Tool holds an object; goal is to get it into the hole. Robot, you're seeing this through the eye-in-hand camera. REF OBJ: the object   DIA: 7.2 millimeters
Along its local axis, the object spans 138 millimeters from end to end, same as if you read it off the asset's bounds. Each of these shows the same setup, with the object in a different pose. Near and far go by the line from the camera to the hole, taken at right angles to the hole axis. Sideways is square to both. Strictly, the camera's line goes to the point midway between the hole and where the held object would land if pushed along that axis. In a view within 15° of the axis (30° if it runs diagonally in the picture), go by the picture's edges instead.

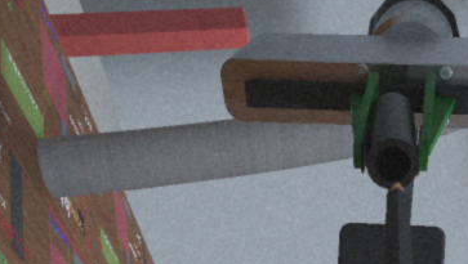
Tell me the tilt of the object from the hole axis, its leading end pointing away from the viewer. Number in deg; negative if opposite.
0

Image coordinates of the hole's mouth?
(392, 164)

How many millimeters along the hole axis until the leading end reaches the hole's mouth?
10.1 mm

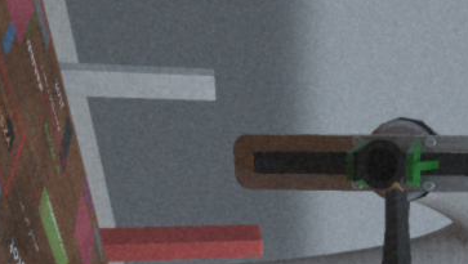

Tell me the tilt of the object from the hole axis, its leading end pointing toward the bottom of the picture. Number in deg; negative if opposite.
-20

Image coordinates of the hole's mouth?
(381, 164)

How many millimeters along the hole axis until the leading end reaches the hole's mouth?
Hard to tell from nearly end-on: roughly 11 to 33 mm. A look from the side would help.

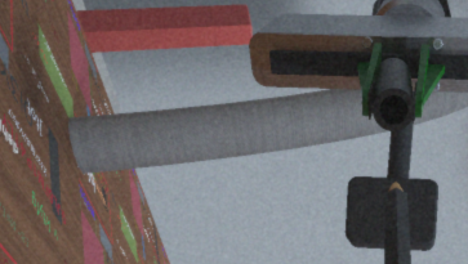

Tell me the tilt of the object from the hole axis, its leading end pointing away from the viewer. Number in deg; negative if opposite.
0

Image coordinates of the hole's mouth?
(393, 110)

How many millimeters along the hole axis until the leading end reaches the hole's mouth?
69.1 mm

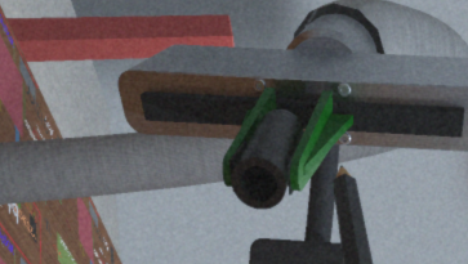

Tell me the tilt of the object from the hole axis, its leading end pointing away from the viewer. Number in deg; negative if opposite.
0

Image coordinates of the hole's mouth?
(258, 184)

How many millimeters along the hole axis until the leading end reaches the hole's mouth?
2.7 mm

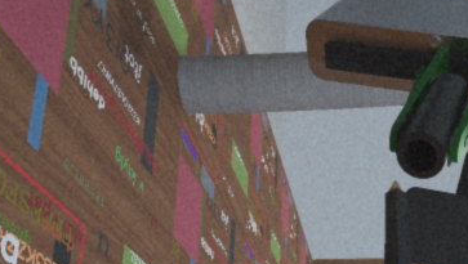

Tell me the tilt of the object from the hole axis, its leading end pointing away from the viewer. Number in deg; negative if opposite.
13

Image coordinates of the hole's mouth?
(420, 156)

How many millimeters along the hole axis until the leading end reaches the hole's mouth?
21.6 mm

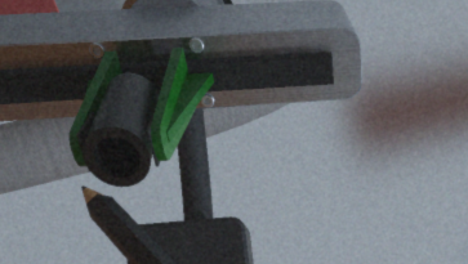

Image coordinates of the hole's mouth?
(117, 157)

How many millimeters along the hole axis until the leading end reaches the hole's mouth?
10.2 mm

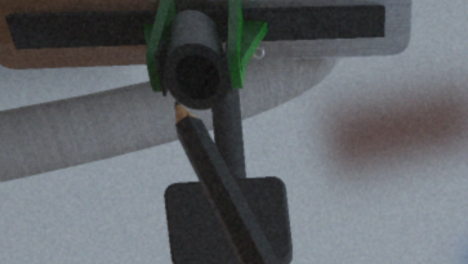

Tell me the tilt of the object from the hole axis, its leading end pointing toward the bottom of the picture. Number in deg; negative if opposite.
-14

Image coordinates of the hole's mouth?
(197, 77)

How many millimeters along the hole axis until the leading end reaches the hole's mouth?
Hard to tell from nearly end-on: roughly 0 to 14 mm. A look from the side would help.

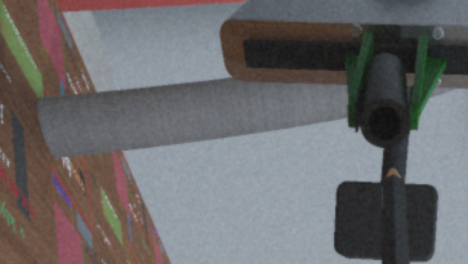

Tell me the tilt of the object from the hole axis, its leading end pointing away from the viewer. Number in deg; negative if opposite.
1

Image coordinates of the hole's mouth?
(384, 123)

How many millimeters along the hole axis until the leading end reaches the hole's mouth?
29.6 mm
